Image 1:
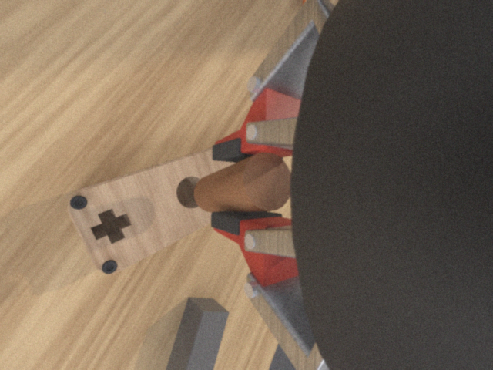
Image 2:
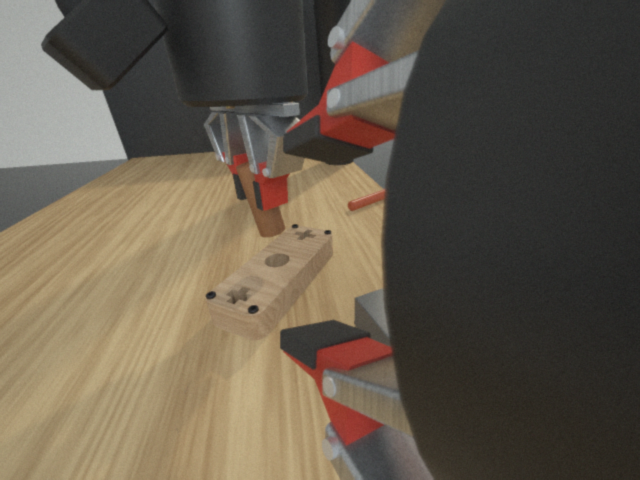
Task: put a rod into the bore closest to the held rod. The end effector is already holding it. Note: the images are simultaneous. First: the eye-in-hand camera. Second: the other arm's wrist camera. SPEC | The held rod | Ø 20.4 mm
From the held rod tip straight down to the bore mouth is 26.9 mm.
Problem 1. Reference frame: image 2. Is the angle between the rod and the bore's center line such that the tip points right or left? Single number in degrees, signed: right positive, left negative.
9
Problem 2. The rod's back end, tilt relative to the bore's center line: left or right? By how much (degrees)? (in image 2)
Left, 9°
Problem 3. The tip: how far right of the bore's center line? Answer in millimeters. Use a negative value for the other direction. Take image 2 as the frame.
-0.1
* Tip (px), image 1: x=212, y=193
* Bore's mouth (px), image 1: x=192, y=192
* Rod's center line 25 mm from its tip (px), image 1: x=232, y=189
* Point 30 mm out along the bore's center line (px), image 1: x=215, y=194
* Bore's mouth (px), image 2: x=277, y=260
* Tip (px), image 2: x=272, y=231
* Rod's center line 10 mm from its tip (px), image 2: x=268, y=219
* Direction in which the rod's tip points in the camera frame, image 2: [0.20, 0.86, 0.47]
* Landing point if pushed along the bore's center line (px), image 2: x=277, y=260
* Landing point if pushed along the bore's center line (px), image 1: x=192, y=192
